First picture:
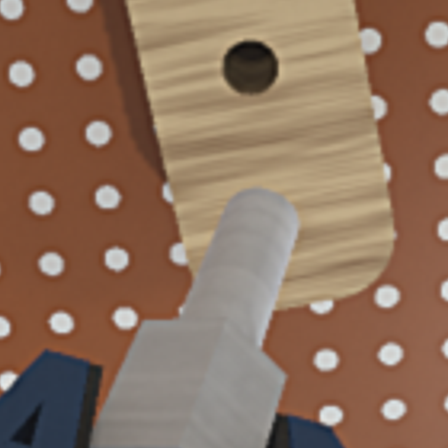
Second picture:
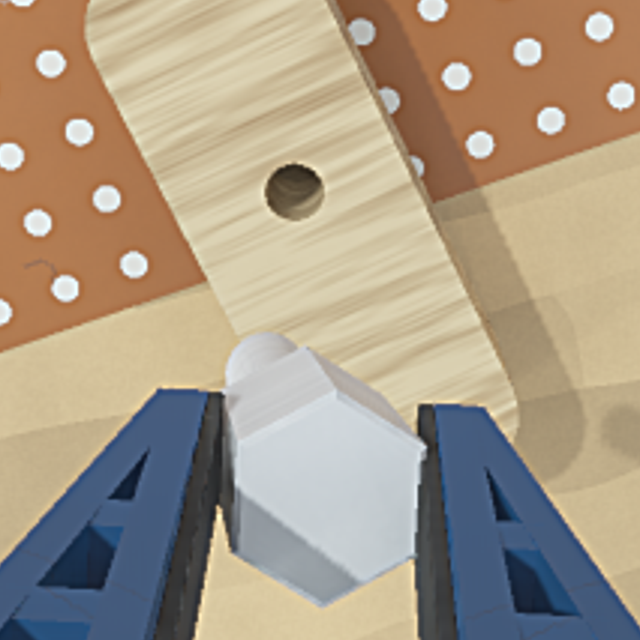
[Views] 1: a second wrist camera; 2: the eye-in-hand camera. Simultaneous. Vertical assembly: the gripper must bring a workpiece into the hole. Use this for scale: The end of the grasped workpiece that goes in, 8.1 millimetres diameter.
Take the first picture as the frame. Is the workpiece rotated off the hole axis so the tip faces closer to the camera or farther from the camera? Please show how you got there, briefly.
Tip at [262, 217]
30 mm back along its center line: [195, 396]
If it were straight, that would be at [260, 350]
The difference has a component of 53.4 px farther from the camera
At about 10.16 px/mm, that's 53.4 / 10.16 = 5.3 mm
Its tail end leans asin(5.3 / 30) = 10° that way, so its tip points closer to the camera
Answer: closer
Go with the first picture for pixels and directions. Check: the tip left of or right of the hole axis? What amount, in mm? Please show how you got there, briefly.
Tip at [262, 217], hole at [250, 67]
Gap along the axis ≈ 60.7 mm
Pushed straight in, it lands at [263, 65]
Its miss has a component of 13.4 px right
Scale that way ≈ 6.67 px/mm
Offset = 13.4 / 6.67 = 2.0 mm
Answer: right, 2.0 mm
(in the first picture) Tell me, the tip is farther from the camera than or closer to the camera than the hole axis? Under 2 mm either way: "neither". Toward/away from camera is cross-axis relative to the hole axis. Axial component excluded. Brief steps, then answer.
The first picture: tip at [262, 217], hole at [250, 67]
The second picture: tip at [265, 371], hole at [294, 192]
Let g be the gap along the axis, d the offset away from the first picture's camera, and s the offset to the right in the first picture
s ≈ 2.0 mm
In the first picture it looks 15.8 mm out along the axis: 0.27 g + 0.96 d - 0.02 s = 15.8
In the second picture it looks 18.2 mm out along the axis: 0.29 g - 0.92 d + 0.27 s = 18.2
Solving: g = 59.8 mm, d = -0.3 mm
Answer: neither
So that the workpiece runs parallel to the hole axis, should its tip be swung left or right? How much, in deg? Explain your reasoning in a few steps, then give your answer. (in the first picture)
Tip at [262, 217]
30 mm back along its center line: [195, 396]
If it were straight, that would be at [260, 350]
The difference has a component of 63.3 px left
At about 11.69 px/mm, that's 63.3 / 11.69 = 5.4 mm
Its tail end leans asin(5.4 / 30) = 10° that way, so its tip points right
Answer: left, 10°
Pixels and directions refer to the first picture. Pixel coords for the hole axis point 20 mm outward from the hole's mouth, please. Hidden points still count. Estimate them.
[248, 107]
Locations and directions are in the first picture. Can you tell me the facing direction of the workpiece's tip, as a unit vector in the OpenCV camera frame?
[0.23, -0.44, 0.87]
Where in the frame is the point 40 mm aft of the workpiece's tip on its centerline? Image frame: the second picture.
[320, 481]
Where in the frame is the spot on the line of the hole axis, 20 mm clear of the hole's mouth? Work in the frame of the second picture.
[291, 236]
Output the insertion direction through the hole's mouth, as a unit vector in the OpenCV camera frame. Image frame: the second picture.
[-0.02, -0.21, 0.98]
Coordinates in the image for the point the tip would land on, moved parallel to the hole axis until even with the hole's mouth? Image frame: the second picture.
[281, 197]
